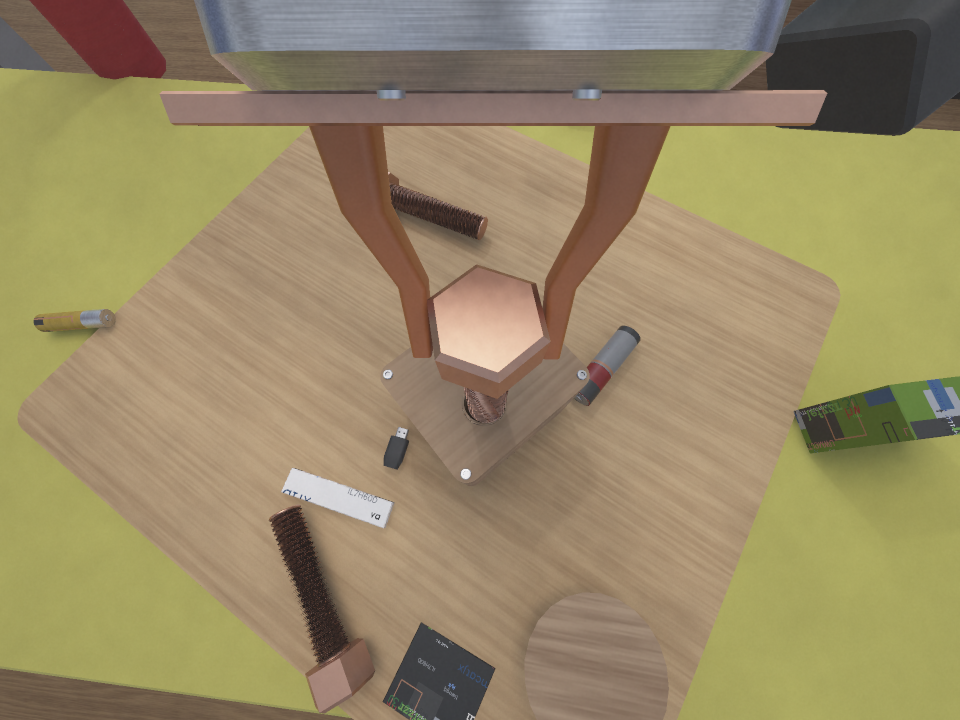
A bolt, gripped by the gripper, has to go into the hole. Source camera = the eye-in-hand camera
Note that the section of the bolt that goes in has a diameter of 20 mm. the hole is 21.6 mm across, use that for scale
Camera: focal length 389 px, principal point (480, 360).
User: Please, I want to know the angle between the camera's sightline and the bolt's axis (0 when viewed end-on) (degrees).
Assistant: 13°

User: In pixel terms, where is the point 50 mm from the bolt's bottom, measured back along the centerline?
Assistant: (486, 378)

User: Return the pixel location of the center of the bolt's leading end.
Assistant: (486, 405)

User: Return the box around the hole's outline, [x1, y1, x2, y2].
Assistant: [463, 383, 503, 422]

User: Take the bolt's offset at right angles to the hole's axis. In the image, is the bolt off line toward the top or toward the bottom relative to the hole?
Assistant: Toward the bottom

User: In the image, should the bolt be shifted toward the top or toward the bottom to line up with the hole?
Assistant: Toward the top

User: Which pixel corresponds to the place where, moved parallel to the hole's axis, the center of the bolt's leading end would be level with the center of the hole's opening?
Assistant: (486, 406)

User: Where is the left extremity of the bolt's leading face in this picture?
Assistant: (469, 405)

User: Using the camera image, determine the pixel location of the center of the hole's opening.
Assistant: (483, 402)

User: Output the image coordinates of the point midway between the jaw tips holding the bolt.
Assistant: (486, 350)

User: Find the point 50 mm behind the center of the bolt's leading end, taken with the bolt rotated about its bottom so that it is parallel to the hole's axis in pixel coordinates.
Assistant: (486, 378)

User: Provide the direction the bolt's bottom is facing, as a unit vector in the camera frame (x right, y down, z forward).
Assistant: [0.01, 0.33, 0.94]
